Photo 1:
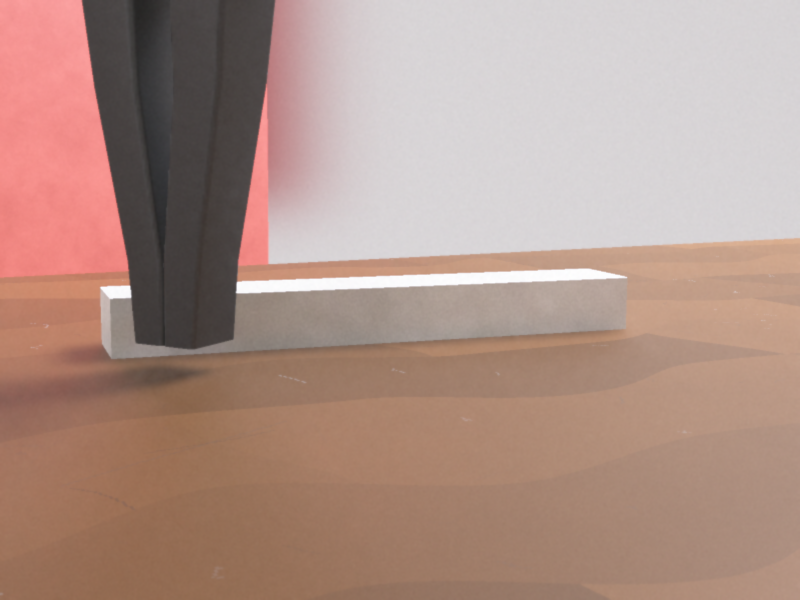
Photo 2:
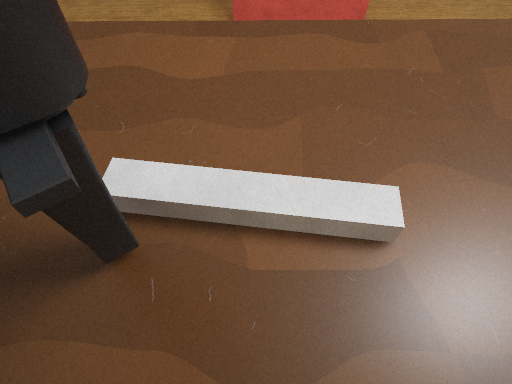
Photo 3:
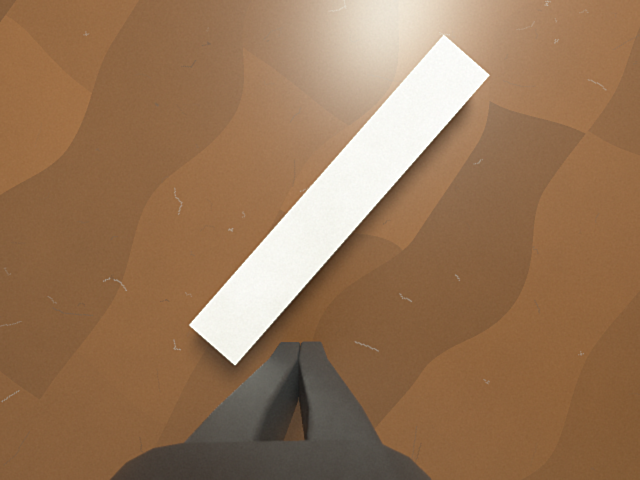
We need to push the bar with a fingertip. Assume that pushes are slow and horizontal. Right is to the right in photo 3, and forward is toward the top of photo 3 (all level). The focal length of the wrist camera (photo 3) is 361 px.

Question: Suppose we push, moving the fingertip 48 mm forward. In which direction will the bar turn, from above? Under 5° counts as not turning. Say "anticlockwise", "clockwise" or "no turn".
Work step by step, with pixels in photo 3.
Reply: The push goes from [300, 362] to [300, 251].
In photo 3, it goes mostly up.
The center of mass is at [338, 202].
The push's line passes left of the center of mass.
Pushing up, left of the center of mass, turns it clockwise.
Answer: clockwise

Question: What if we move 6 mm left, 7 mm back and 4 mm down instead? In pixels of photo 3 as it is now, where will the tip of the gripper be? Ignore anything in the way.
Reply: [287, 375]

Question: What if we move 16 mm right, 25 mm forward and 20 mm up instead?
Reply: [341, 314]

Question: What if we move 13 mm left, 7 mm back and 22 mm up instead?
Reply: [264, 401]

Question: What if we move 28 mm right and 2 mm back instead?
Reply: [364, 366]

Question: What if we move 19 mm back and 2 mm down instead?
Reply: [301, 403]
